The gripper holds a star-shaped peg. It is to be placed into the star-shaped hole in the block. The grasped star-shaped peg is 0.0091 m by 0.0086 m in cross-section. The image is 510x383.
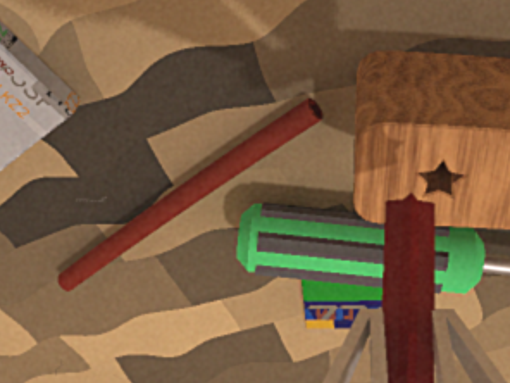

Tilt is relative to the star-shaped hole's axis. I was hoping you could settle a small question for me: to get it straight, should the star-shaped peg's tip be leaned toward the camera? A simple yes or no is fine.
No
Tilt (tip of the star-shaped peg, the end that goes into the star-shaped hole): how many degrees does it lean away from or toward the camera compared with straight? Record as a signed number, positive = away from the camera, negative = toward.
-17°
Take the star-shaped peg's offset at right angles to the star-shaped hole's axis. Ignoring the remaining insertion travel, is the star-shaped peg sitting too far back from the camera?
No.
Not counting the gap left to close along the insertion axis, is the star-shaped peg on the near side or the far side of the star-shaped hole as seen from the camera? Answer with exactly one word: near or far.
near
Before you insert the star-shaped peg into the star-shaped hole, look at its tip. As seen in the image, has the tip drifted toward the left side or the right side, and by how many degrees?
The right side, 4 degrees
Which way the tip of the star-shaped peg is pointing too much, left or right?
It points too much to the right.
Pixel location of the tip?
(409,204)
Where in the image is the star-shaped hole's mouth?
(440,181)
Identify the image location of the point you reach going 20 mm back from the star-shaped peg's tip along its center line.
(408,302)
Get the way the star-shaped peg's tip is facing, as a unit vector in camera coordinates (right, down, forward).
[0.06, -0.92, 0.40]
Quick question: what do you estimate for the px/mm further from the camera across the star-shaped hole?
3.8
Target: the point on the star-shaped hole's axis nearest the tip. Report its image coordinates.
(445,228)
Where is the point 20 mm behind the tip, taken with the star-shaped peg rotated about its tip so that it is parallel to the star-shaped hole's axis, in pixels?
(414,282)
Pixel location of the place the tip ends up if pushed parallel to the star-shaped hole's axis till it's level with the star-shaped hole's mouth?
(406,157)
